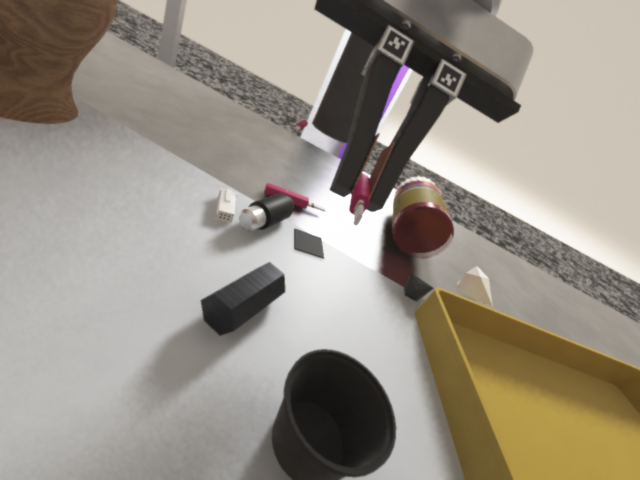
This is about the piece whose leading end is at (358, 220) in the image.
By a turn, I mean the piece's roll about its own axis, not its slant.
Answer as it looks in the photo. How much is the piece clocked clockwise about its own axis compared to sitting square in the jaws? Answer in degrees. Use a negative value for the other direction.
-3.9
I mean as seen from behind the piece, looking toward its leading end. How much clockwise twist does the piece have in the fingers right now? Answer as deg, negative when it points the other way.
3.9
